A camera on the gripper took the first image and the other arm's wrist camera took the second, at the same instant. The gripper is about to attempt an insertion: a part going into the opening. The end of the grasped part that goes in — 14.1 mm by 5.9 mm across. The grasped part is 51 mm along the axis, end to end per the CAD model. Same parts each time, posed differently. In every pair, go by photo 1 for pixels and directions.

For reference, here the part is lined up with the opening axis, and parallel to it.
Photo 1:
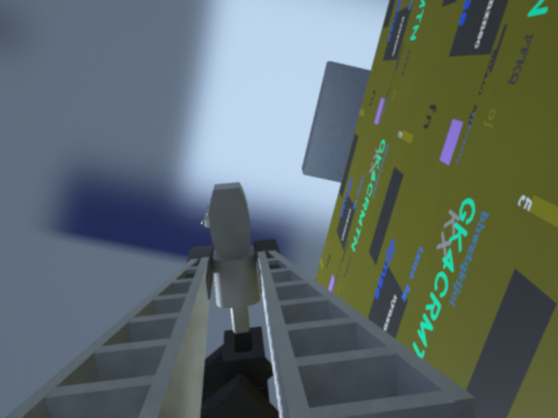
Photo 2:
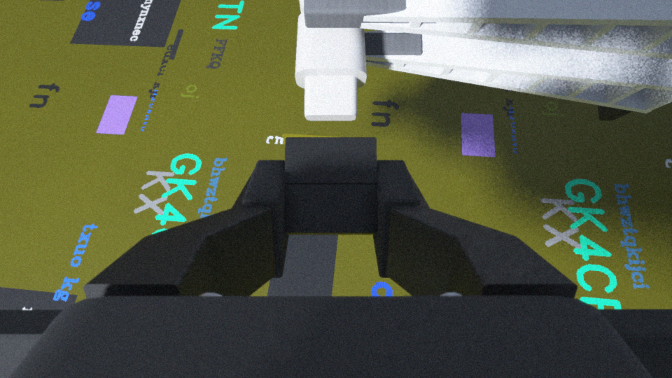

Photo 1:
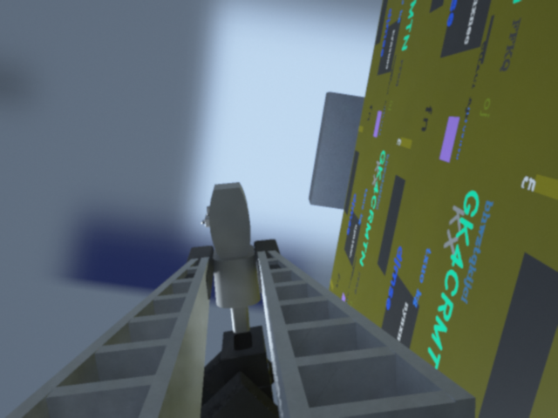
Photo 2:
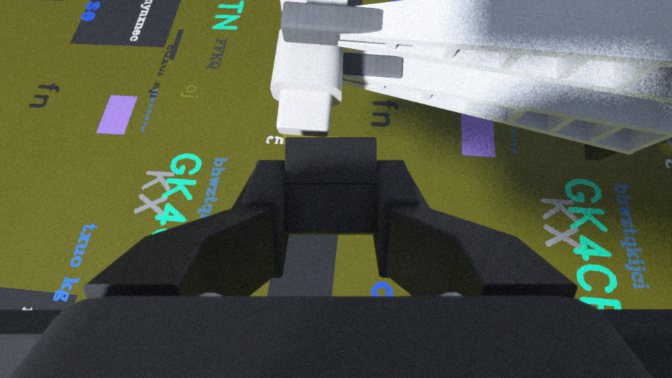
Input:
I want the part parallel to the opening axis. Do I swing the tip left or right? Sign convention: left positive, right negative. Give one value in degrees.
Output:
-3
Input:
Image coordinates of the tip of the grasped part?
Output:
[241, 323]
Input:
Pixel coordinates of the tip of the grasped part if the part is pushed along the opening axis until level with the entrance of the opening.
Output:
[242, 332]
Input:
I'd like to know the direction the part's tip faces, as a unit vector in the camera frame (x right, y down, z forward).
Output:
[0.08, 0.97, 0.21]

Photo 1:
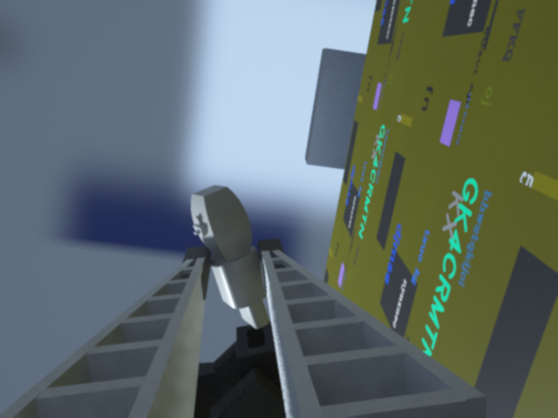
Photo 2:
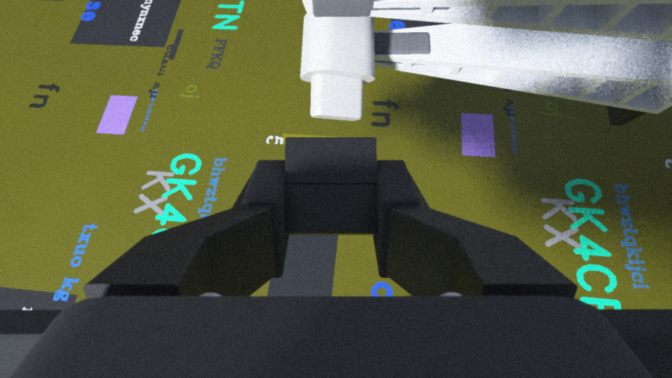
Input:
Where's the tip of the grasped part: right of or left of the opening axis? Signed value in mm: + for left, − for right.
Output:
-1.3
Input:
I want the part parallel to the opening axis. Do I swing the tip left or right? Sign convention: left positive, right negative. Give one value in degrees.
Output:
9
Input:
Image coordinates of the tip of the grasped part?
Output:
[256, 320]
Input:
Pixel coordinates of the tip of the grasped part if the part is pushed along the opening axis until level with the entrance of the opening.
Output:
[259, 338]
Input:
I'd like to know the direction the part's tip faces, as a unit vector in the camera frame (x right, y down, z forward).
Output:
[0.30, 0.92, 0.26]

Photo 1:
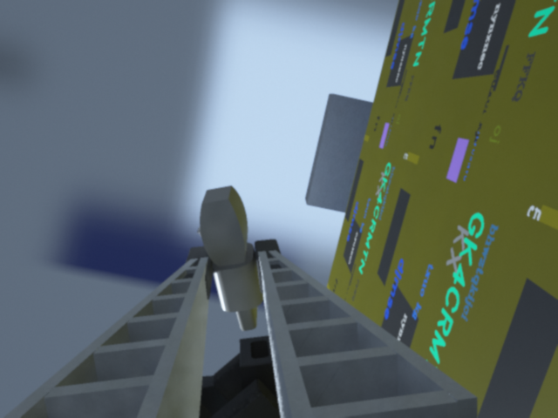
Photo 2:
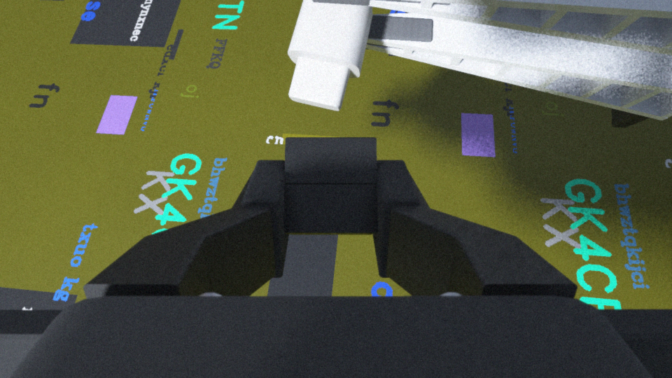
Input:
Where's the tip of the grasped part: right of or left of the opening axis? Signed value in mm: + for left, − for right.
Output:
2.5
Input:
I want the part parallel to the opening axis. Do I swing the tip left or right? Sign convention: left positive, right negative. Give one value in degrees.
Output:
7
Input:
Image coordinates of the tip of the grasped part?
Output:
[249, 318]
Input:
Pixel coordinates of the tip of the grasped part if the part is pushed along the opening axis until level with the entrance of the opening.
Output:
[252, 344]
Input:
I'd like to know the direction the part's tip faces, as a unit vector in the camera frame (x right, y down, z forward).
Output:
[0.19, 0.90, 0.39]

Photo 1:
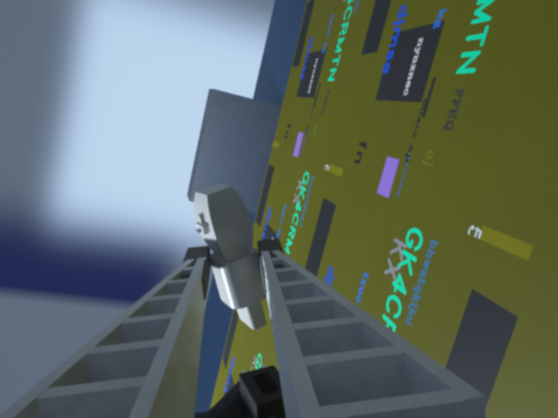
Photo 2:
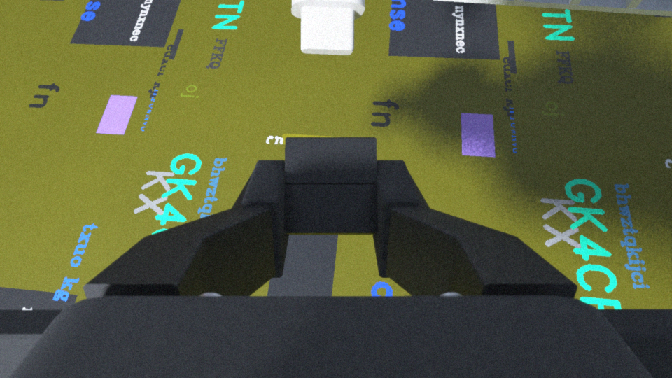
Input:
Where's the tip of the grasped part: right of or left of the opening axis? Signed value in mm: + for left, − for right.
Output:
2.7
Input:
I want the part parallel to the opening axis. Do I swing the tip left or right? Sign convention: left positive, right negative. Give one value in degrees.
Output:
11
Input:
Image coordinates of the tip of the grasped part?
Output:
[253, 321]
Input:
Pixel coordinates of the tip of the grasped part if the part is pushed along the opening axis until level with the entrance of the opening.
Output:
[258, 383]
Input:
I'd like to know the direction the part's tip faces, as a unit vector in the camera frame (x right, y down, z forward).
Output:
[0.25, 0.93, 0.25]
